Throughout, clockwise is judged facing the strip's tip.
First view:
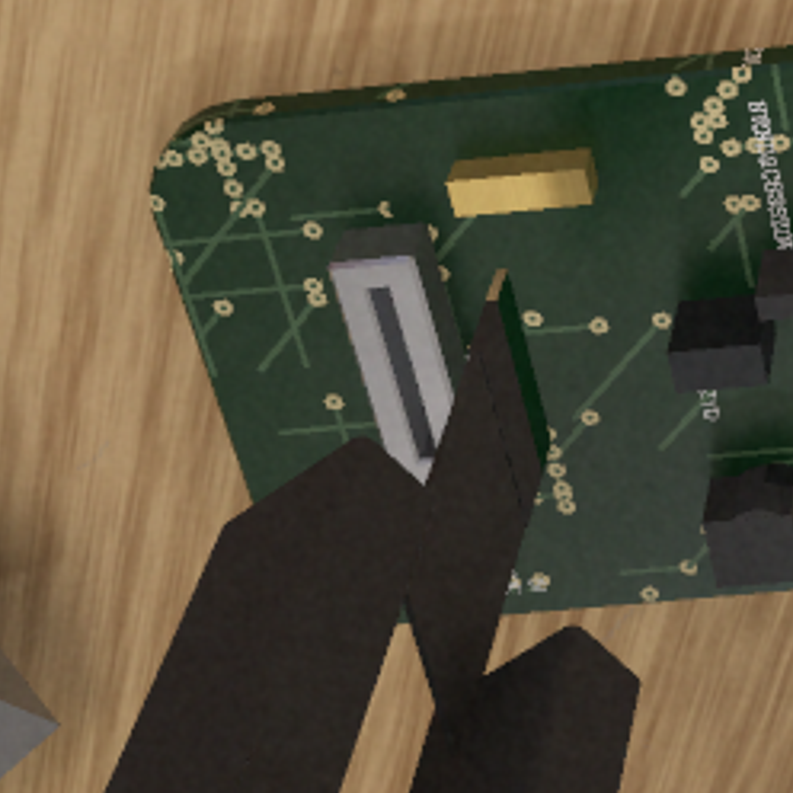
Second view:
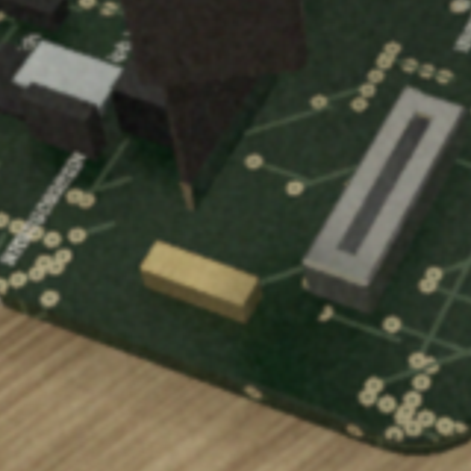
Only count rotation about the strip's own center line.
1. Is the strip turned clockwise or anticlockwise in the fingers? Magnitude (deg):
31° anticlockwise

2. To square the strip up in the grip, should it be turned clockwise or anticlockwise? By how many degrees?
31° clockwise
